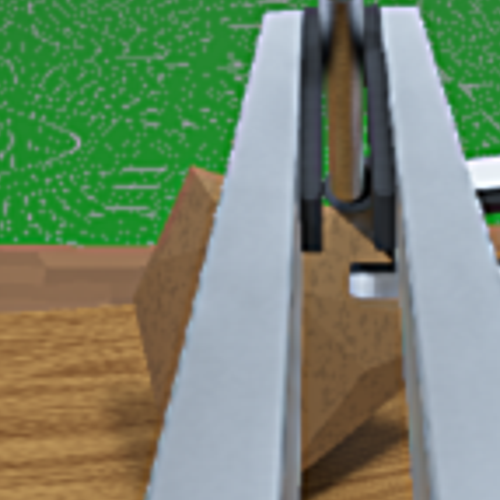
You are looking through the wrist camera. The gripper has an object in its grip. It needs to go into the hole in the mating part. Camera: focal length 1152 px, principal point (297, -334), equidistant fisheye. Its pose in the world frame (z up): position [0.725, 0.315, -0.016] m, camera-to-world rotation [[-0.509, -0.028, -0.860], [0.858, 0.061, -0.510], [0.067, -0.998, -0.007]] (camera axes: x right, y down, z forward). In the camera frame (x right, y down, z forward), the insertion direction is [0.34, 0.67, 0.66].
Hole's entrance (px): (353, 183)
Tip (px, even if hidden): (347, 187)
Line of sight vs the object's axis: 22 degrees
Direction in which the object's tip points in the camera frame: [0.05, 0.74, 0.67]
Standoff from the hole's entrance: 3.1 mm
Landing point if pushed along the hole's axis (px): (353, 194)
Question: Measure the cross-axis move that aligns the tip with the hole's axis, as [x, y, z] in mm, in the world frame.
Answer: [-0.9, -0.7, 1.1]
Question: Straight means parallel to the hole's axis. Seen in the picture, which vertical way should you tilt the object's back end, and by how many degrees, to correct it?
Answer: Down, 2°
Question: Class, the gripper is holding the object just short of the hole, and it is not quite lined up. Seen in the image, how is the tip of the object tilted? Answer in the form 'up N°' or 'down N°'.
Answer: down 2°
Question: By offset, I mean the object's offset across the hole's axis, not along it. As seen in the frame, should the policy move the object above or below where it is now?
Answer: Above
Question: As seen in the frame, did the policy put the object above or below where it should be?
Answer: Below
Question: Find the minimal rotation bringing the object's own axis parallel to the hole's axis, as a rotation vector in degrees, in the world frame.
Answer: [10, 9, -11]
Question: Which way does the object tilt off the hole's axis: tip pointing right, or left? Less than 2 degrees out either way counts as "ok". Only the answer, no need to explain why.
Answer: Left
